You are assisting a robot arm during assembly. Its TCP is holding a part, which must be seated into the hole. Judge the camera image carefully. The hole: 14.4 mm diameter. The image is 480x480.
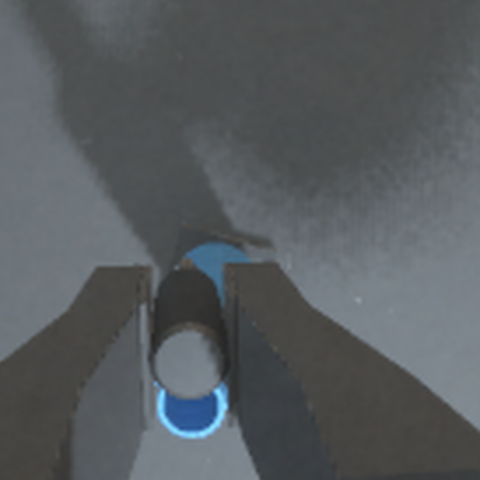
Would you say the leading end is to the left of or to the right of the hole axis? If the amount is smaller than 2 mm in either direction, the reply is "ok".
left
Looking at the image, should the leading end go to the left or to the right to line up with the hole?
right
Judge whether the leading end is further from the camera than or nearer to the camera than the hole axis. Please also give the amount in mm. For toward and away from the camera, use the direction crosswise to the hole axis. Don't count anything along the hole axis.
nearer, 38 mm
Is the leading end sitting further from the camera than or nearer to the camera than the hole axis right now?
nearer
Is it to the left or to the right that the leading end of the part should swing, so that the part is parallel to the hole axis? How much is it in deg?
right, 4.9°
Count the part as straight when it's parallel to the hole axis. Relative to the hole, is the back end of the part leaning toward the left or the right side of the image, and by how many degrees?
Toward the right side, 4.9 degrees
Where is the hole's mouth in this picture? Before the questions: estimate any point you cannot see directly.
(190, 406)
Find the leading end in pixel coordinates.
(186, 261)
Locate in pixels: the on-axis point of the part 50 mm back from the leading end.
(188, 325)
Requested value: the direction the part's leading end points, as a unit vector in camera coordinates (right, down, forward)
[-0.07, -0.29, 0.95]
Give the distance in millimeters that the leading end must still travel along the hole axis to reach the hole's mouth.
13 mm
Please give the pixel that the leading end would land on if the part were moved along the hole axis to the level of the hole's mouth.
(190, 249)
